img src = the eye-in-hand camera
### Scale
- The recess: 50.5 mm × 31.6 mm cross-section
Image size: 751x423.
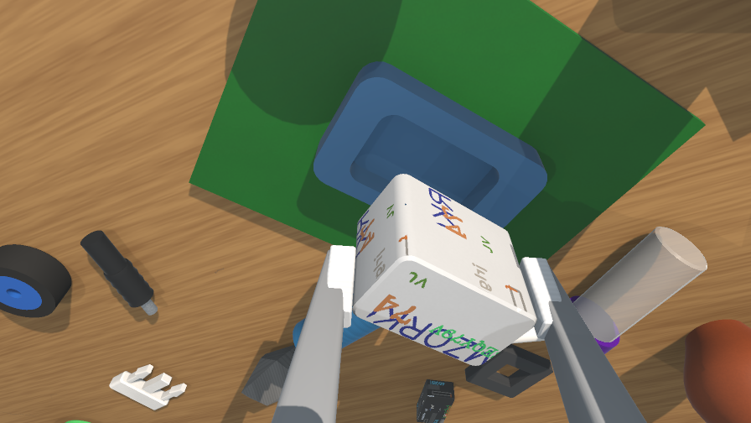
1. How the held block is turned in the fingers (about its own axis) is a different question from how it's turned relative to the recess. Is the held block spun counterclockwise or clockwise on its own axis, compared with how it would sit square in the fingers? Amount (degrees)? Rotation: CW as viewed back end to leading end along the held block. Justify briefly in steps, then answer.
Across its leading end, its midline runs from (377, 199) to (484, 256)
Square in the fingers, that would run from (366, 225) to (499, 233)
So it's rolled about 29° clockwise
So: 29° clockwise
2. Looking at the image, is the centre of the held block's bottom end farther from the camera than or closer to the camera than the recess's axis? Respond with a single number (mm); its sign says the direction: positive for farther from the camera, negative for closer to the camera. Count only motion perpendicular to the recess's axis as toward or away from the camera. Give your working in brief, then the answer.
Leading end at (433, 229), recess at (424, 174)
Gap along the axis ≈ 26.9 mm
Pushed straight in, it lands at (429, 181)
Its miss has a component of 7.3 px farther from the camera
Scale that way ≈ 2.21 px/mm
Offset = 7.3 / 2.21 = 3.3 mm
So: 3.3
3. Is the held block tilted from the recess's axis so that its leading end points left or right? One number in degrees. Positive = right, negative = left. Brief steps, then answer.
Leading end at (433, 229)
30 mm back along its center line: (443, 299)
If it were straight, that would be at (439, 300)
The difference has a component of 3.8 px right
At about 3.63 px/mm, that's 3.8 / 3.63 = 1.0 mm
Its back end leans asin(1.0 / 30) = 2° that way, so its leading end points left
So: -2
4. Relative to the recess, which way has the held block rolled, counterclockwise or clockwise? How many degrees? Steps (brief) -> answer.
Across its leading end, its midline runs from (377, 199) to (484, 256)
Matched to the recess, that would run from (375, 202) to (486, 253)
So it's rolled about 3° clockwise
So: 3° clockwise
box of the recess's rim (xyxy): [344, 108, 506, 228]
